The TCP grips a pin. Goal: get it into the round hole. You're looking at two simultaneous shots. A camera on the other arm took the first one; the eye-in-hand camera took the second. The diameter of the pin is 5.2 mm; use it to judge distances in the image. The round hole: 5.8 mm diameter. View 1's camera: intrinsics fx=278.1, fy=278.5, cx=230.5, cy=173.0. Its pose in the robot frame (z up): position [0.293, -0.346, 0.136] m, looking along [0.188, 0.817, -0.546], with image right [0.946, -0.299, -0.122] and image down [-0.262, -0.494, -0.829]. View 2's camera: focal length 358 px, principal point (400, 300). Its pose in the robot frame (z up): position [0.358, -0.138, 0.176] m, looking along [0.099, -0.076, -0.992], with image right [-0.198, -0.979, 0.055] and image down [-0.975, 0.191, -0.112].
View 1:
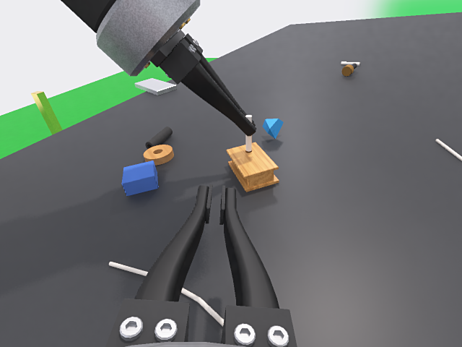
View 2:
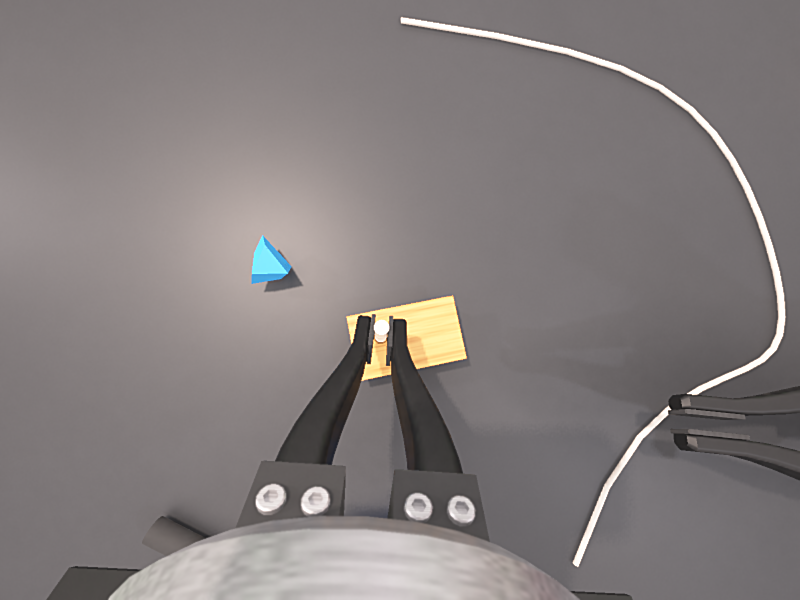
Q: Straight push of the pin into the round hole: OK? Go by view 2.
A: Not yet. Swing the pin's top 5 deg down in the image, pivoting on its leading end. Then guide it straight in.

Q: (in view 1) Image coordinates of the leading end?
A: (248, 150)

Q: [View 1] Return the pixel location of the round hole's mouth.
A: (248, 151)

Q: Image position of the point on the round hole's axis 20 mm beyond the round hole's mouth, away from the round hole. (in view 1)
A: (246, 130)

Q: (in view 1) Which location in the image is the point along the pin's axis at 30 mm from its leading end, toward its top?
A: (248, 118)

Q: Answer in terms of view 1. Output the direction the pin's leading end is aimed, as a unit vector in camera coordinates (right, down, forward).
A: [0.03, 0.84, 0.55]

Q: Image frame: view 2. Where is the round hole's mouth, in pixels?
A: (380, 336)

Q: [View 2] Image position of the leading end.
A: (380, 336)

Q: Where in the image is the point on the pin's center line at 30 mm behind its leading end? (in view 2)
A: (381, 328)

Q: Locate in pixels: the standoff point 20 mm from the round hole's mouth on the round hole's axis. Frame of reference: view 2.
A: (380, 336)

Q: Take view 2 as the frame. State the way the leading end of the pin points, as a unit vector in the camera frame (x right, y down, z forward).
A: [-0.06, 0.20, 0.98]

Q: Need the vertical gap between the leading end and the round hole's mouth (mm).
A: 1 mm

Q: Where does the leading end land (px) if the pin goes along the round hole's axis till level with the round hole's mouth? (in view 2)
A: (380, 336)

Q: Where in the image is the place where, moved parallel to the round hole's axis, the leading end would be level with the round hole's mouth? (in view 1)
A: (248, 151)

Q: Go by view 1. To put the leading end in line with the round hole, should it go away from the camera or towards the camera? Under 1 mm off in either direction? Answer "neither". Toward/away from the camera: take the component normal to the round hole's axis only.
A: neither
